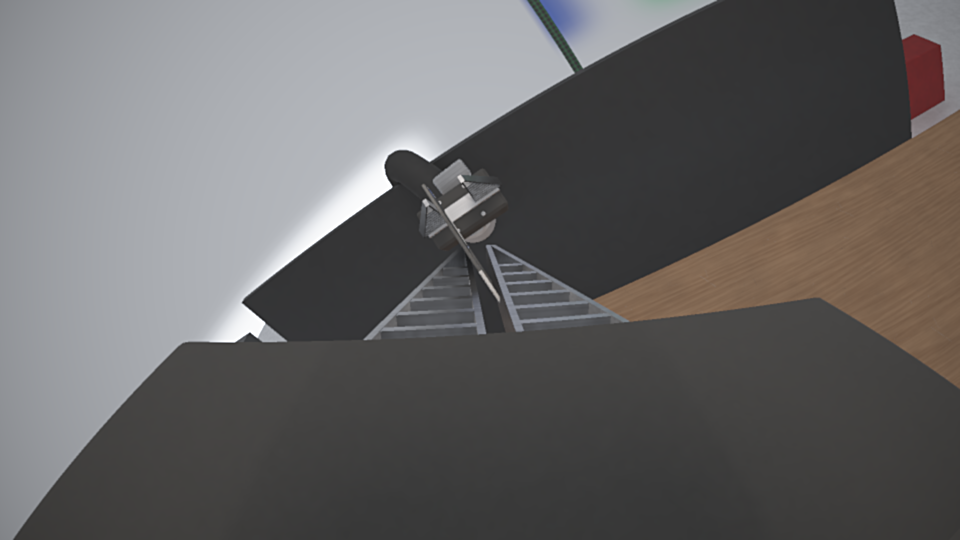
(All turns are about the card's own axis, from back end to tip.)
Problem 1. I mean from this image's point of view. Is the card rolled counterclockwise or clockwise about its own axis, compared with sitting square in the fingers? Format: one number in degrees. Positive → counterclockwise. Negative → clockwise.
31
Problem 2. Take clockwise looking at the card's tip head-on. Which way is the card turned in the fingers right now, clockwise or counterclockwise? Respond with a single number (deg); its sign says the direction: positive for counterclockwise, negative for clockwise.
-31
